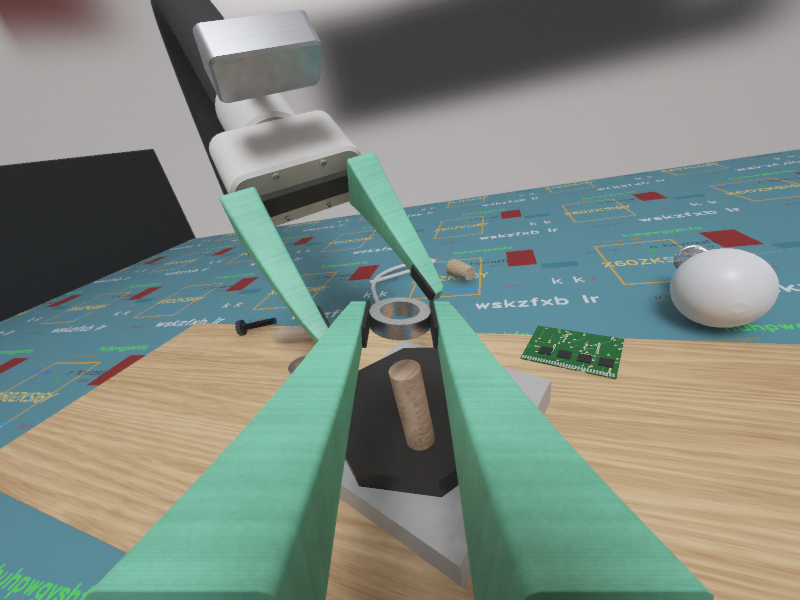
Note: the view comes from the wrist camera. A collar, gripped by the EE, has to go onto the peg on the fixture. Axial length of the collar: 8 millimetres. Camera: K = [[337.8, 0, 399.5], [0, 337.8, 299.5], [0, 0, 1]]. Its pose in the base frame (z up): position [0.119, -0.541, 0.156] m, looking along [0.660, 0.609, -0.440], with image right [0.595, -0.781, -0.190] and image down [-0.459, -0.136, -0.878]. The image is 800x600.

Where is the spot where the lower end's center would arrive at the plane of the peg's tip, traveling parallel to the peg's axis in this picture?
(409, 368)
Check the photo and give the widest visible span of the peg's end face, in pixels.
32 px
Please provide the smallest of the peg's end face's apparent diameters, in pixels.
20 px
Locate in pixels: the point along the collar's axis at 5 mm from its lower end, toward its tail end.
(400, 315)
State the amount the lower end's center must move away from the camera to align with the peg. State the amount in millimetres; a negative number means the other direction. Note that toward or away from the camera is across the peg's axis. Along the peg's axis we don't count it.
+0.4
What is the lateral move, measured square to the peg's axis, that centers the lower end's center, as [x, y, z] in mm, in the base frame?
[-1.5, 2.2, 0.0]
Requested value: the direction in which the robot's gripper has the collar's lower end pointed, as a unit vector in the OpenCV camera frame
[0.00, 0.91, 0.42]
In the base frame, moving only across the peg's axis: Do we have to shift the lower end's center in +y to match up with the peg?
Yes
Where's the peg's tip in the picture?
(404, 369)
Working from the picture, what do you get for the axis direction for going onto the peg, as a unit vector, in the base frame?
[0.00, 0.00, -1.00]
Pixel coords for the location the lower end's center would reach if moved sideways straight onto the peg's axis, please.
(394, 325)
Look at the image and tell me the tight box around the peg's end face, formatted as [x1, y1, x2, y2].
[388, 359, 420, 380]
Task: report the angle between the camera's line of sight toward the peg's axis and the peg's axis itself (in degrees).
52°
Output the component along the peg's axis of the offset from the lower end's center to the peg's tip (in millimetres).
25.1 mm
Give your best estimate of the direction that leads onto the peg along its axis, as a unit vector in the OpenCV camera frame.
[0.19, 0.88, 0.44]
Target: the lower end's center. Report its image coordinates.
(400, 325)
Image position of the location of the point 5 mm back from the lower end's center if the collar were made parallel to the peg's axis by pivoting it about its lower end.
(397, 315)
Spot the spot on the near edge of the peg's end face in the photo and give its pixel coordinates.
(406, 379)
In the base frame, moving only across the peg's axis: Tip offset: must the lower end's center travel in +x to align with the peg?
No
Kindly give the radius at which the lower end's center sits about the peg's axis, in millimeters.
2.6 mm
